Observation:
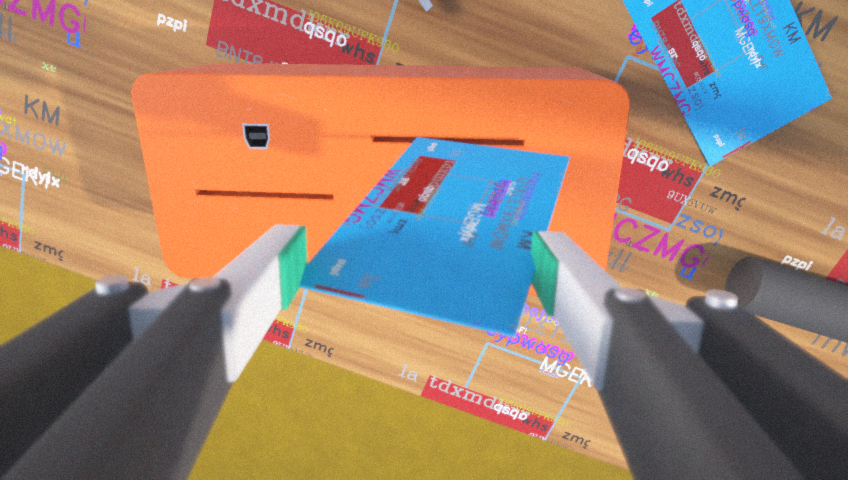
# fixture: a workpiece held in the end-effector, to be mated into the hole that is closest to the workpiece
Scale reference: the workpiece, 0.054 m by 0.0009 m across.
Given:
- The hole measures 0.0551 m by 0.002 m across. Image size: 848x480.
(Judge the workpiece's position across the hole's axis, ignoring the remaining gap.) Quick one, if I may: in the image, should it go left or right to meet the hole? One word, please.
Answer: left
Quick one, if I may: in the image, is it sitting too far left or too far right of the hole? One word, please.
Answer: right
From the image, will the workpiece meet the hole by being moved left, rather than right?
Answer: Yes
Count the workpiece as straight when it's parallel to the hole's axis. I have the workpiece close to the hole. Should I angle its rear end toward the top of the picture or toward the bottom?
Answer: Top
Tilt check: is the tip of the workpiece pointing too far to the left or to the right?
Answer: right
